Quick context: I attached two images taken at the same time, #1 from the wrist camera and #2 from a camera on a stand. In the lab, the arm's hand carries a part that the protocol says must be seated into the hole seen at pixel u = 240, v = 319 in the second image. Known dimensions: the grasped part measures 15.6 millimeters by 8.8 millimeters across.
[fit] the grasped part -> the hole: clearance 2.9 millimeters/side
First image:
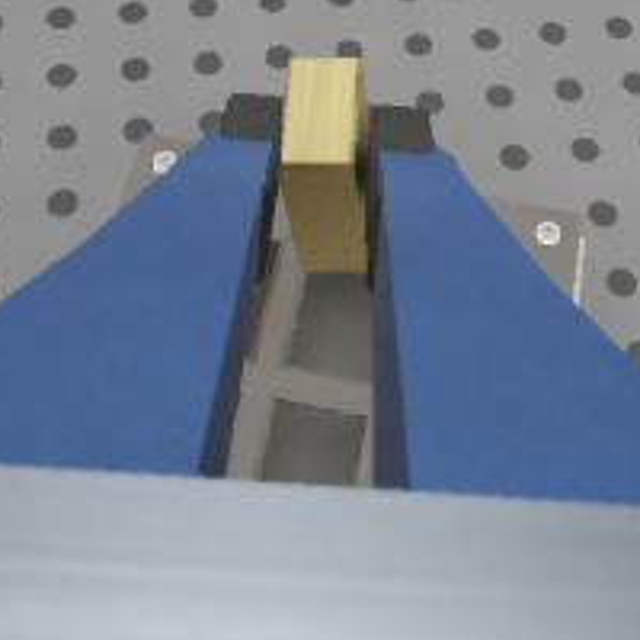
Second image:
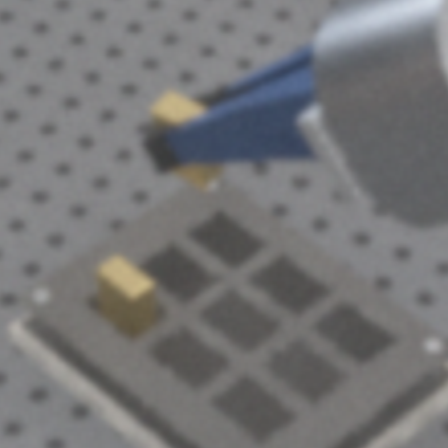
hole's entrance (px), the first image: (308, 473)
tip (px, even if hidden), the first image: (339, 219)
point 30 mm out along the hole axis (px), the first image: (311, 396)
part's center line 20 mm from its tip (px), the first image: (324, 133)
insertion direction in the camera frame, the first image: [-0.08, 0.61, 0.79]
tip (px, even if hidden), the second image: (194, 170)
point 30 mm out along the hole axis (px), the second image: (237, 247)
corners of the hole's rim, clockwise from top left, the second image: (197, 312), (233, 287), (283, 325), (247, 351)
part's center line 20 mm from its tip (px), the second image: (184, 122)
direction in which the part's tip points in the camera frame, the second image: [0.10, 0.60, 0.79]
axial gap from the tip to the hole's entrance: 48.9 mm
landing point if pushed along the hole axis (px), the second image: (201, 290)
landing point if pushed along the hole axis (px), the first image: (328, 371)
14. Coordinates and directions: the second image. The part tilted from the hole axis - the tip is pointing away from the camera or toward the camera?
away
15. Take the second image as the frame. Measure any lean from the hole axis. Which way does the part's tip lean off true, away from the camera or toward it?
Away
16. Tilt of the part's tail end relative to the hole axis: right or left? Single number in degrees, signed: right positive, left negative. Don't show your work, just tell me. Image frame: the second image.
-6
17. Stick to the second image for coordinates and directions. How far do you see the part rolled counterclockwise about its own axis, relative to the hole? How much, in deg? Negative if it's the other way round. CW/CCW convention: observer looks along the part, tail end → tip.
8
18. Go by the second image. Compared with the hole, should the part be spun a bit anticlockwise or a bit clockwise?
clockwise
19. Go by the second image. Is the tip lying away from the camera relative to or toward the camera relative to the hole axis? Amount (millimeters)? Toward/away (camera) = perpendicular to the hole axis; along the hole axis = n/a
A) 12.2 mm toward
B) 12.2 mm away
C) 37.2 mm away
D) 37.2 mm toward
B
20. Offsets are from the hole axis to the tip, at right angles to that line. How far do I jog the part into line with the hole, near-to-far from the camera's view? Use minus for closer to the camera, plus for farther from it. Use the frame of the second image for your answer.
-12.2 mm
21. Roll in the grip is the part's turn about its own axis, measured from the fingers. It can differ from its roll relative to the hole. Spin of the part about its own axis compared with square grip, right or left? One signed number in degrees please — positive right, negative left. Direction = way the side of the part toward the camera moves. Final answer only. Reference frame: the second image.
0
